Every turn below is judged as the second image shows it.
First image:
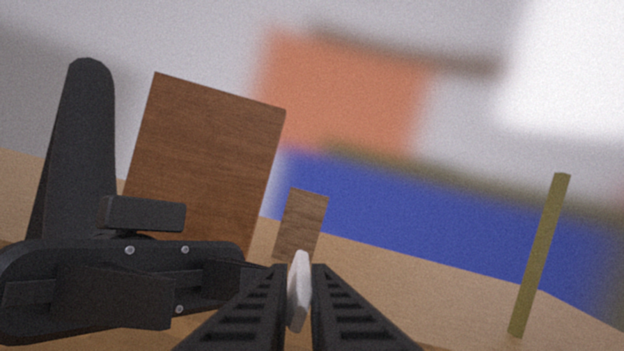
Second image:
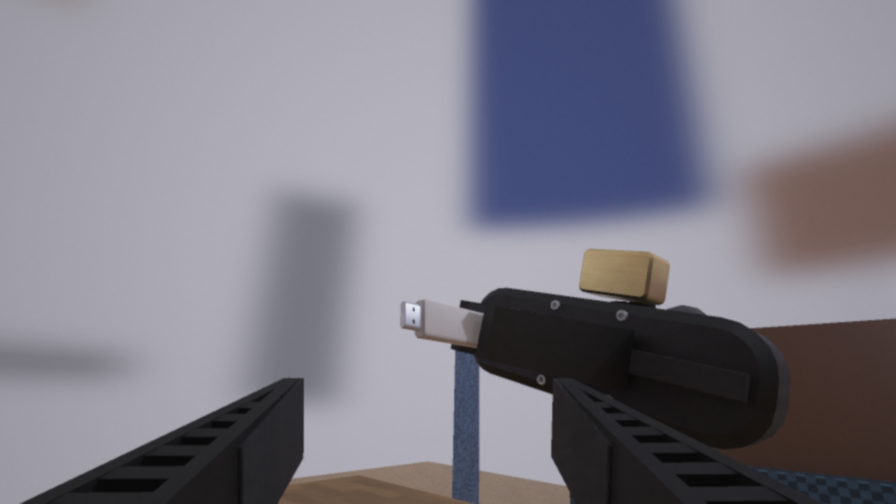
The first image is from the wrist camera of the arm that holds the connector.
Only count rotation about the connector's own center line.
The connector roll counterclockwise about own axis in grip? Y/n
yes

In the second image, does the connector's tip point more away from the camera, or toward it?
toward
